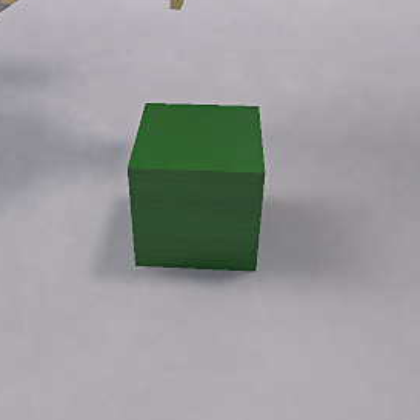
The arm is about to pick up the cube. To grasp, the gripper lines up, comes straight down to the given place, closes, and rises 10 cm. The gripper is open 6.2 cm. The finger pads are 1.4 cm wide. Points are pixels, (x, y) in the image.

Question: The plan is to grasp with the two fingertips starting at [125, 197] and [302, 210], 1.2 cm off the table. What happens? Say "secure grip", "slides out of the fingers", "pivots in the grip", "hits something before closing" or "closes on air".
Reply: secure grip
